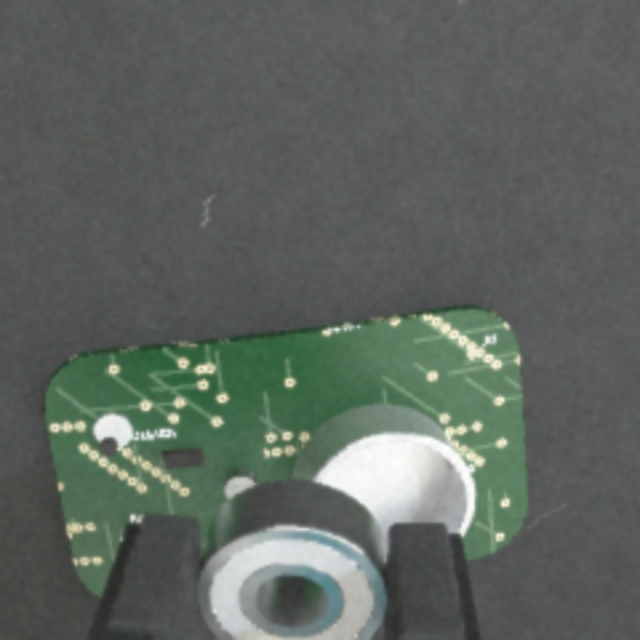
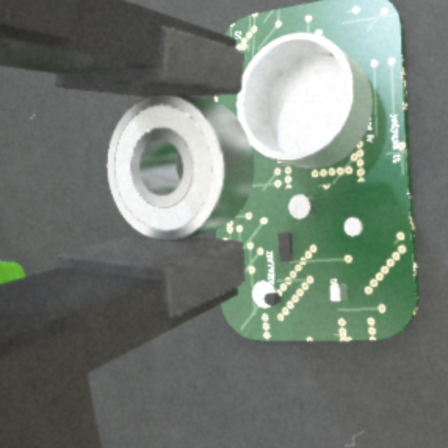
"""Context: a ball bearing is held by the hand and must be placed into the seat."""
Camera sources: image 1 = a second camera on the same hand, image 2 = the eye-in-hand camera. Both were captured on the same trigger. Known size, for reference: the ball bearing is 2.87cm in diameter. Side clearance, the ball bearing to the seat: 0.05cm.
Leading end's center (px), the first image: (295, 550)
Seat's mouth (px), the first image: (390, 510)
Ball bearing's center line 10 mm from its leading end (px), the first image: (292, 586)
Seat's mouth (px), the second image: (291, 95)
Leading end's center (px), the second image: (196, 165)
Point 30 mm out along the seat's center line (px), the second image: (228, 62)
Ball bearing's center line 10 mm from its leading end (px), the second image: (171, 167)
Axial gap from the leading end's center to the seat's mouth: 0.0266 m
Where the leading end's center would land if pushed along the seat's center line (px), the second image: (257, 179)
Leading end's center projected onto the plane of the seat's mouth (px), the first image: (277, 480)
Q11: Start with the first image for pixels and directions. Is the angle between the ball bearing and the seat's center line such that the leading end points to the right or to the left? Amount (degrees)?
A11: 10 degrees right
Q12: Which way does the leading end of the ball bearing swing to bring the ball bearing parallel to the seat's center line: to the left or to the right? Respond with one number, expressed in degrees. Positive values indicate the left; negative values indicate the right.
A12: 10
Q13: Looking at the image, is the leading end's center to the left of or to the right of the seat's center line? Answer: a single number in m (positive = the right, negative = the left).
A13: -0.0179
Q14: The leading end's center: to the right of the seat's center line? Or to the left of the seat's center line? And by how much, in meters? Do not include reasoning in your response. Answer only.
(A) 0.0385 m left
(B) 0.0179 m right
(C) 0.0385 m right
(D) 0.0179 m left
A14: D
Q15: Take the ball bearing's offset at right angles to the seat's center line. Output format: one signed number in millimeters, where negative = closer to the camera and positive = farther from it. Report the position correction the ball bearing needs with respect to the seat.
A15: 14.1
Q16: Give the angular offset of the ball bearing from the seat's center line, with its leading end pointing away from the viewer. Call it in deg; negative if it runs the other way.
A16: -2
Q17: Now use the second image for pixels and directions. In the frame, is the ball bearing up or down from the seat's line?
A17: It's down from the line in the frame.
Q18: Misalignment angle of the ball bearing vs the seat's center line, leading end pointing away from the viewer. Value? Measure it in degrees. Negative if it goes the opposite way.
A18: 8
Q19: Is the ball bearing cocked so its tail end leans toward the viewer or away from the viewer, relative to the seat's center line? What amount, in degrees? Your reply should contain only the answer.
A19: 8 degrees toward
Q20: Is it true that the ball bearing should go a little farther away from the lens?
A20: No
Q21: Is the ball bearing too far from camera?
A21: Yes
